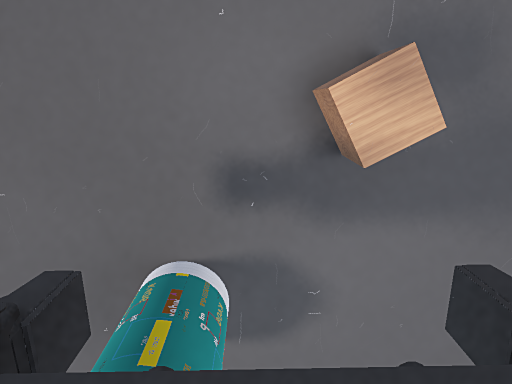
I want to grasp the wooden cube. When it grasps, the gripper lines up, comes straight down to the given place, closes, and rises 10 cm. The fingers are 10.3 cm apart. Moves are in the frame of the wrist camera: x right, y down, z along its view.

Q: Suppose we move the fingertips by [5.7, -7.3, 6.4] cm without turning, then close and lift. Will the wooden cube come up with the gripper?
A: Yes.
